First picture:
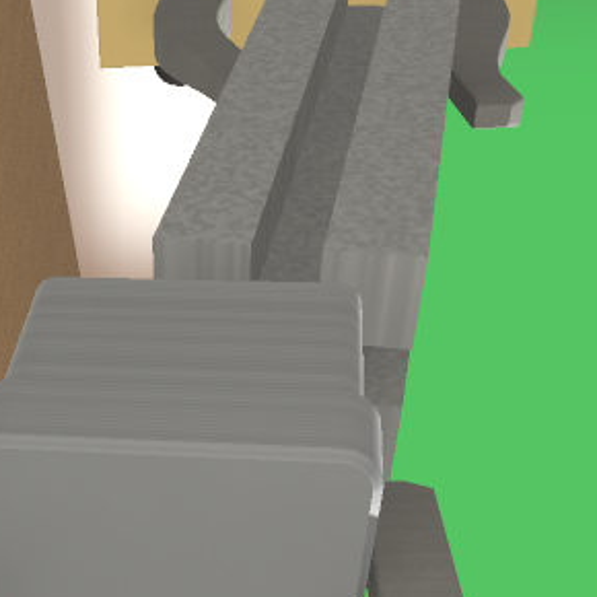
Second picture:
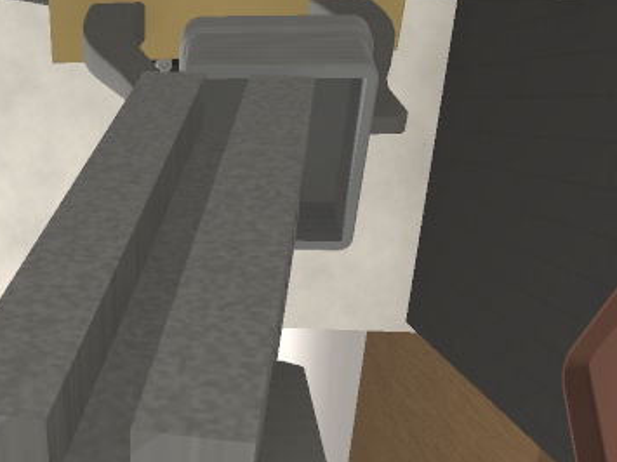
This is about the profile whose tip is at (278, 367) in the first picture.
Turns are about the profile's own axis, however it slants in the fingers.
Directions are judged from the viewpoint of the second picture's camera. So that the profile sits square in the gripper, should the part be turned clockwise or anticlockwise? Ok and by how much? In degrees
0°
